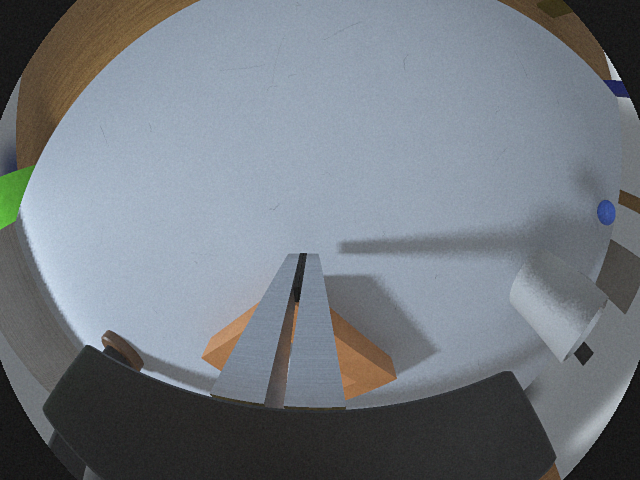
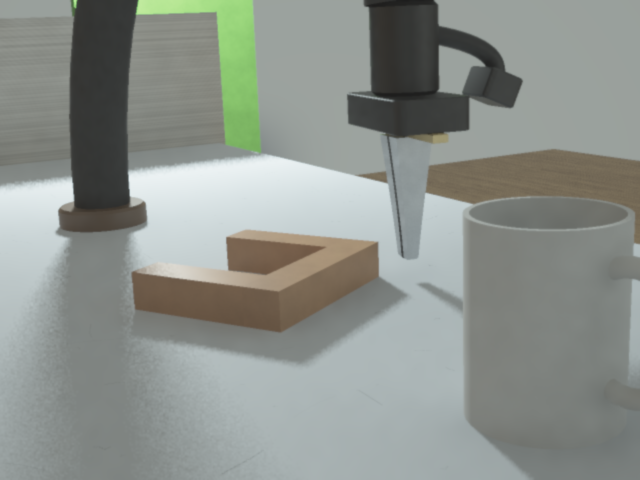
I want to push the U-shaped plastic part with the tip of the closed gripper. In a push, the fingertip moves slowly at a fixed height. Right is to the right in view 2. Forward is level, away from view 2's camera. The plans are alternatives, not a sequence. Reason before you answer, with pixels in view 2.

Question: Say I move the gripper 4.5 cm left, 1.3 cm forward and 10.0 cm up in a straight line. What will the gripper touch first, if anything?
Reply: Path of the gripper's tip: (408, 257) to (344, 128)
Height above the table: 1.5 cm to 11.5 cm
Nothing is in the way.
Answer: Nothing

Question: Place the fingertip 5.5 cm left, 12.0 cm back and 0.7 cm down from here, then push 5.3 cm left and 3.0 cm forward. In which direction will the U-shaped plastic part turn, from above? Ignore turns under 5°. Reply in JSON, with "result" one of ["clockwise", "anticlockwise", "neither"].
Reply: Center of mass: (274, 275)
Path: (340, 318) to (262, 306)
Looking along the push, its line passes 5.1 cm left of the center of mass.
Pushing on the left turns it clockwise.
Answer: {"result": "clockwise"}

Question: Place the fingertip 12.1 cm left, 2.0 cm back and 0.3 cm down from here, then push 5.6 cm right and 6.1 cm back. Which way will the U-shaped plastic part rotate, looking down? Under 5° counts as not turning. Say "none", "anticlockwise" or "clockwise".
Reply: Center of mass: (274, 275)
Path: (250, 274) to (325, 295)
Looking along the push, its line passes 0.4 cm right of the center of mass.
That leaves almost no lever to turn it.
Answer: none

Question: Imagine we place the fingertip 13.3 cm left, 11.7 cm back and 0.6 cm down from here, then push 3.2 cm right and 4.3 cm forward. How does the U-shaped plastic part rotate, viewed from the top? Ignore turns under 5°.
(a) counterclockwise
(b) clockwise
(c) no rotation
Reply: Center of mass: (274, 275)
Path: (219, 319) to (272, 297)
Looking along the push, its line passes 2.3 cm right of the center of mass.
Pushing on the right turns it counterclockwise.
Answer: a

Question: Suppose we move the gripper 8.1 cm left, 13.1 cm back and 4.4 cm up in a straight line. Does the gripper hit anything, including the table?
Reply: Path of the gripper's tip: (408, 257) to (296, 246)
Height above the table: 1.5 cm to 5.9 cm
Nothing is in the way.
Answer: No.

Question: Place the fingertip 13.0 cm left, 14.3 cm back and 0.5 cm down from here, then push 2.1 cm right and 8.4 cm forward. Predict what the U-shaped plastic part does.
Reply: Center of mass: (274, 275)
Path: (219, 331) to (261, 290)
Looking along the push, its line passes 0.2 cm left of the center of mass.
That leaves almost no lever to turn it.
Answer: It slides along with almost no turn.

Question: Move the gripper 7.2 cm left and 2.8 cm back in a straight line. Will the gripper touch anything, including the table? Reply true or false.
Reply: Path of the gripper's tip: (408, 257) to (314, 270)
Height above the table: 1.5 cm to 1.5 cm
After 1.6 cm, a finger hits the U-shaped plastic part at (377, 241).
Answer: true

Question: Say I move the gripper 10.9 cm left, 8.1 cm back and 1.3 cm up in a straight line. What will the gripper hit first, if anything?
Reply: Path of the gripper's tip: (408, 257) to (258, 275)
Height above the table: 1.5 cm to 2.8 cm
After 2.4 cm, a finger hits the U-shaped plastic part at (372, 244).
Answer: The U-shaped plastic part
